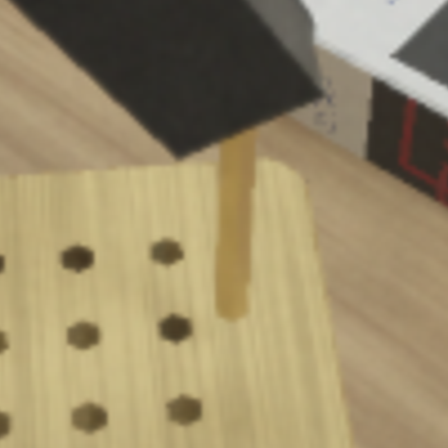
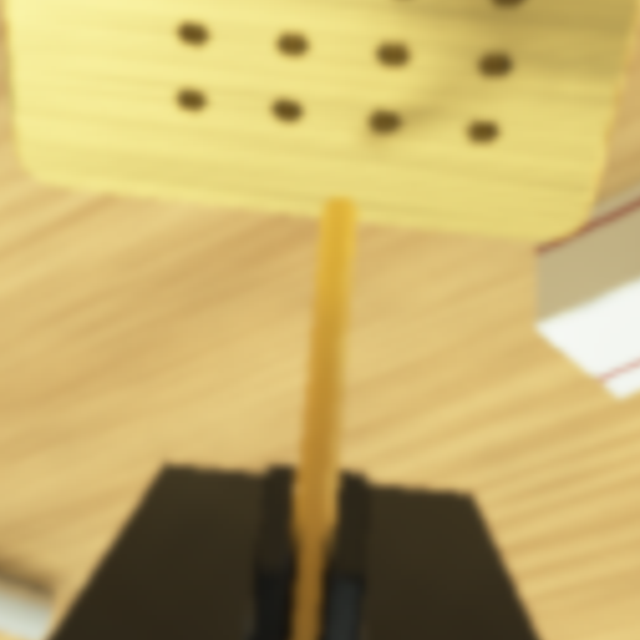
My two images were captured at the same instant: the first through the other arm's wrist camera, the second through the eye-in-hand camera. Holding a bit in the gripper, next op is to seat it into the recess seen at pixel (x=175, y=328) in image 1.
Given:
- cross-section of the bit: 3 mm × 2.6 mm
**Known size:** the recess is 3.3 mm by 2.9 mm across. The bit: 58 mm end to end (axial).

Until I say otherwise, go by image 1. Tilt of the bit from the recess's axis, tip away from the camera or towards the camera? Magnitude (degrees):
towards, 1 degree
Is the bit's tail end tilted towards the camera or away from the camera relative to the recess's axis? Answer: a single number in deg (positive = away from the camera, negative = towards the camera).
+1
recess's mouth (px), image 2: [384, 121]
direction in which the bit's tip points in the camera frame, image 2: [0.14, -0.68, 0.72]
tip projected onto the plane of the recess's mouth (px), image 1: [229, 353]
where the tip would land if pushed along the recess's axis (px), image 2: [345, 152]
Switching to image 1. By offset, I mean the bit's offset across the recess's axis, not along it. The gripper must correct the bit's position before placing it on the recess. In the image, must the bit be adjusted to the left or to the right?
To the left
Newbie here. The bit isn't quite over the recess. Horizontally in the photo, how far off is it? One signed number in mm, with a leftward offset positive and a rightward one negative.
-4.7 mm
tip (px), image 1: [231, 309]
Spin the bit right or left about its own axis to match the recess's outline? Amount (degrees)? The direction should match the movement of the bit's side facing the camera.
Unclear from this view: probably between 30 degrees left and 4 degrees right. A closer look or another angle would help.
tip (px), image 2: [340, 204]
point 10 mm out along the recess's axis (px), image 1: [175, 255]
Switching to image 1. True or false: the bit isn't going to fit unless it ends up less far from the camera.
False
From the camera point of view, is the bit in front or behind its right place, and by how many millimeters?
In front, 2.4 mm
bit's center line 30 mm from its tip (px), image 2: [315, 509]
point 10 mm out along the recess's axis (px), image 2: [377, 207]
